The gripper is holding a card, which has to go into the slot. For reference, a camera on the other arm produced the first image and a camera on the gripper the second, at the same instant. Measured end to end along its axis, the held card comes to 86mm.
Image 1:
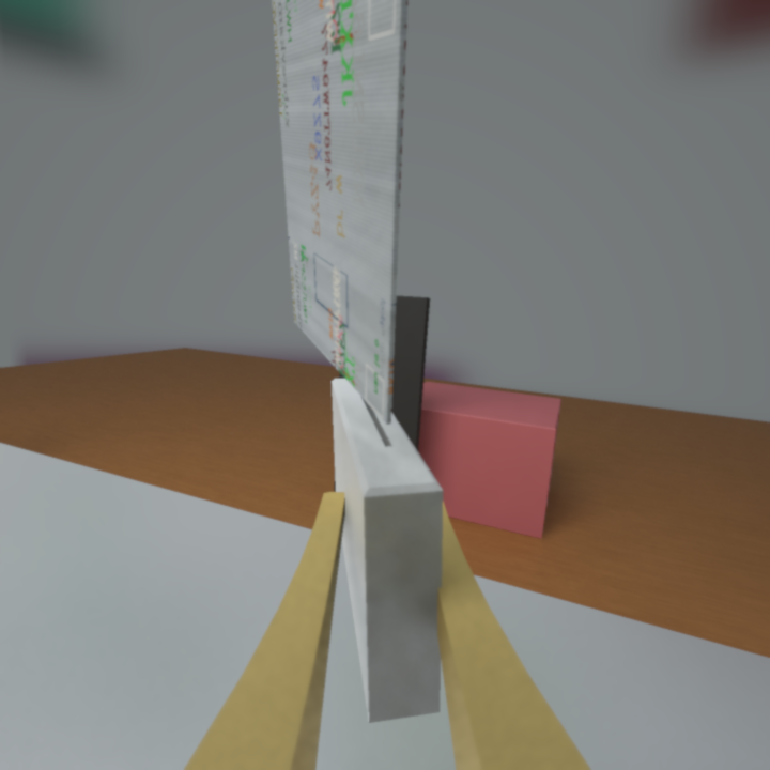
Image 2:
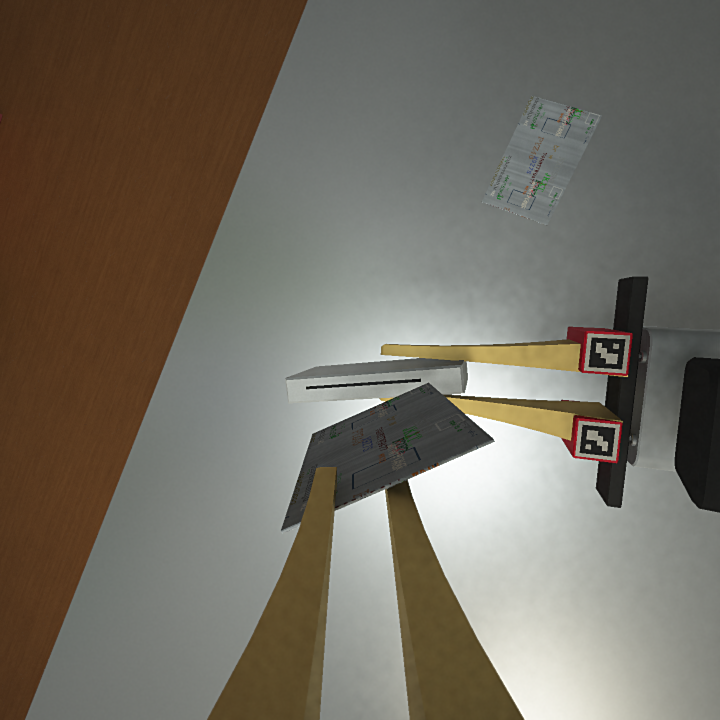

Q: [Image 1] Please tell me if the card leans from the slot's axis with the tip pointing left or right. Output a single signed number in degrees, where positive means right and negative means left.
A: -1

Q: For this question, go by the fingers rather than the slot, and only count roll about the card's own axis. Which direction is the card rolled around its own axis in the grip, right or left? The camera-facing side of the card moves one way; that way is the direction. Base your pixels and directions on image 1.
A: right

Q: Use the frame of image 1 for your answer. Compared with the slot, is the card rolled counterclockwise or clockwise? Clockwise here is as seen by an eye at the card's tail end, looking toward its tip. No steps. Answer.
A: counterclockwise

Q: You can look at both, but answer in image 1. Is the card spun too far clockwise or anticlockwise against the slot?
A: anticlockwise

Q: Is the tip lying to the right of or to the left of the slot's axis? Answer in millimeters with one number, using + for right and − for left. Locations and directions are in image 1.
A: -8.2

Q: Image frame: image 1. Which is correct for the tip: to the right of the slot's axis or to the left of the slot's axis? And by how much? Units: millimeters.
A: left, 8.2 mm

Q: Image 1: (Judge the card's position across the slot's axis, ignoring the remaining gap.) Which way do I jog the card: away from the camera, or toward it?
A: away

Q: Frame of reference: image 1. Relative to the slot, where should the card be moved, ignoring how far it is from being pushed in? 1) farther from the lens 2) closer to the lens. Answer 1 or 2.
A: 1

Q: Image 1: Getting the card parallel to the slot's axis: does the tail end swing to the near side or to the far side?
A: far side

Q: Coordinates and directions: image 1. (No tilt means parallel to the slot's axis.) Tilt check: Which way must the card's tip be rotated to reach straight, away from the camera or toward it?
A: The tip must be rotated 17° toward the camera.

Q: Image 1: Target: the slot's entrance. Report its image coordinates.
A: (369, 408)

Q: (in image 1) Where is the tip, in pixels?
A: (333, 363)

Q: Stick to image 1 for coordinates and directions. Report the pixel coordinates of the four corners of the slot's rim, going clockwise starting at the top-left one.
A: (355, 385), (360, 384), (391, 444), (384, 445)

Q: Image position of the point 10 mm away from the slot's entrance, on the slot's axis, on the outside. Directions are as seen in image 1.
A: (368, 368)

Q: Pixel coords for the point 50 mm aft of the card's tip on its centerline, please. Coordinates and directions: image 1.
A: (325, 105)

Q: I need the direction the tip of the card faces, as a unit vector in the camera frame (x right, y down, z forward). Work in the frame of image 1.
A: [-0.02, 0.88, 0.48]

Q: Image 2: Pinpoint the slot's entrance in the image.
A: (361, 384)

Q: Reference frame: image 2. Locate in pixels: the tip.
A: (370, 409)

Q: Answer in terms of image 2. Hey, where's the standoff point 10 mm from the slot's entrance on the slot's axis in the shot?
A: (355, 388)

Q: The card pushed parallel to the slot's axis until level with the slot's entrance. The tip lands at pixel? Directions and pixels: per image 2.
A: (377, 402)

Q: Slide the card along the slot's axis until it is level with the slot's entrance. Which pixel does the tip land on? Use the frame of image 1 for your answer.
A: (335, 418)

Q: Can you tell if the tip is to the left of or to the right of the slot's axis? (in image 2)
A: right

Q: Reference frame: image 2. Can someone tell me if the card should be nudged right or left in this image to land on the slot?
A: It should be nudged left.
